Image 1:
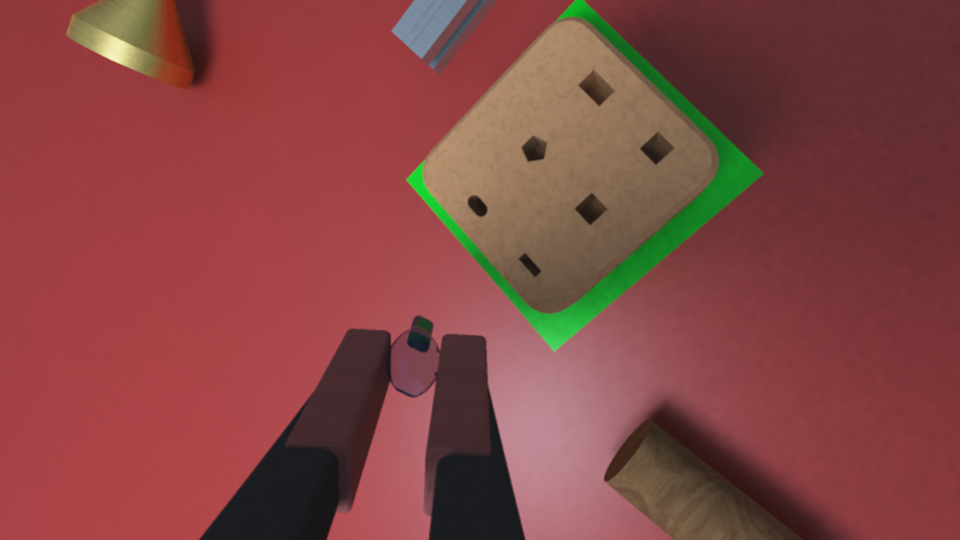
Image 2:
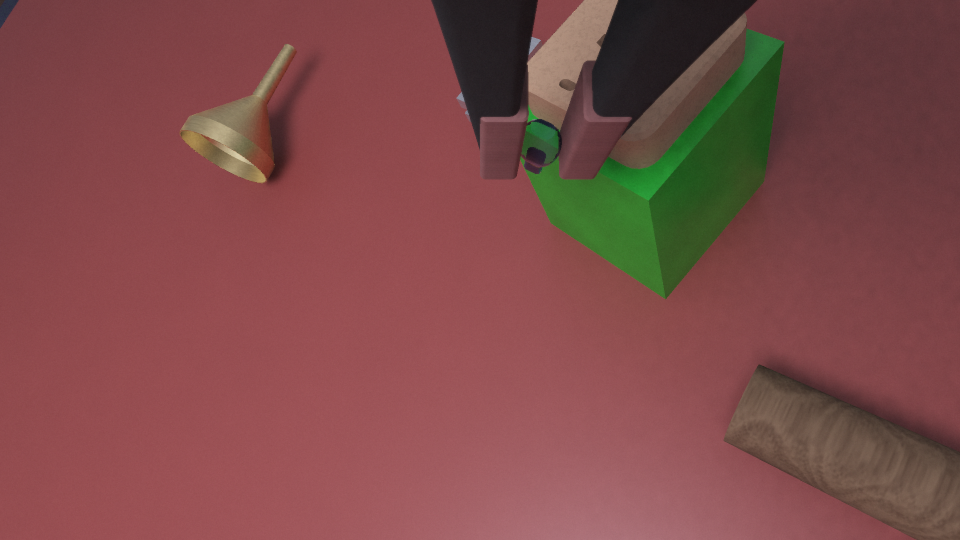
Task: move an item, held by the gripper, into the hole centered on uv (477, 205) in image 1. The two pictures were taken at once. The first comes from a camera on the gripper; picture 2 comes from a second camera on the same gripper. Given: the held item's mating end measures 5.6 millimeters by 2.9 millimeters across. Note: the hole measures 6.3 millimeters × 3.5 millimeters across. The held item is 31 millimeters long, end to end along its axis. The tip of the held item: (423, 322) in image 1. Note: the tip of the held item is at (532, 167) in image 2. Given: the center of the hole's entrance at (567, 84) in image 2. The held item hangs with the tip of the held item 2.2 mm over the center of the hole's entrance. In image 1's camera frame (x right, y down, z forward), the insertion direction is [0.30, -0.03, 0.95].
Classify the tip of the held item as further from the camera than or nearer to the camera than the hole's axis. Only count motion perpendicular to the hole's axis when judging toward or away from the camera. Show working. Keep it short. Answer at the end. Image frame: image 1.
Image 1: tip at (423, 322), hole at (477, 205)
Image 2: tip at (532, 167), hole at (567, 84)
Let g be the gap along the axis, d the offset away from image 1's camera, and s the offset downward in image 1
s ≈ 29.7 mm
In image 1 it looks 4.2 mm out along the axis: 0.33 g + 0.89 d - 0.33 s = 4.2
In image 2 it looks -19.5 mm out along the axis: 0.68 g + 0.05 d - 0.73 s = -19.5
Solving: g = 2.1 mm, d = 14.9 mm
Answer: Further
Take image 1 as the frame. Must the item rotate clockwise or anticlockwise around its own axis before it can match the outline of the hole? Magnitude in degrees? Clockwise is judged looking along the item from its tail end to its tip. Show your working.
Across its tip, its midline runs from (413, 317) to (432, 327)
Matched to the hole, that would run from (415, 315) to (431, 329)
So it's rolled about 16° anticlockwise
Answer: Clockwise, 16°
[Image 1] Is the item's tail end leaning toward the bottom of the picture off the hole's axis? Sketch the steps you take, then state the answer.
Tip at (423, 322)
30 mm back along its center line: (408, 384)
If it were straight, that would be at (362, 339)
The difference has a component of 45.7 px toward the bottom of the picture
At about 4.87 px/mm, that's 45.7 / 4.87 = 9.4 mm
Its tail end leans asin(9.4 / 30) = 18° that way, so its tip points toward the top of the picture
Answer: Yes
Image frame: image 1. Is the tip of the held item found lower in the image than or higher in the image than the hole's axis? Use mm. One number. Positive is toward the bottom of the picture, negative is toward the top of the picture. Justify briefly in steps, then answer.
Tip at (423, 322), hole at (477, 205)
Gap along the axis ≈ 2.2 mm
Pushed straight in, it lands at (426, 321)
Its miss has a component of 114.3 px toward the bottom of the picture
Scale that way ≈ 3.85 px/mm
Offset = 114.3 / 3.85 = 29.7 mm
Answer: 29.7
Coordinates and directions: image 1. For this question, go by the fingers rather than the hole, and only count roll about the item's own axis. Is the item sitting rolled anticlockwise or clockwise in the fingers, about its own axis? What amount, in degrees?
Clockwise, 26°
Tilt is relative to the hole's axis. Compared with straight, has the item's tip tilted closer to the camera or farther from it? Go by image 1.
Farther from the camera.
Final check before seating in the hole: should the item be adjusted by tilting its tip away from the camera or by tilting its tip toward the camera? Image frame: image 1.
It should be adjusted by tilting its tip 18° toward the camera.
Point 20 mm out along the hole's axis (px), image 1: (448, 196)
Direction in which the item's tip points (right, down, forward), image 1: [-0.01, -0.33, 0.94]
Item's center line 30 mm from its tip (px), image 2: (543, 129)
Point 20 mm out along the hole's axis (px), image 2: (553, 39)
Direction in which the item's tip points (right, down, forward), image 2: [0.00, 0.15, 0.99]
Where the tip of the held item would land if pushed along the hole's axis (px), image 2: (534, 171)
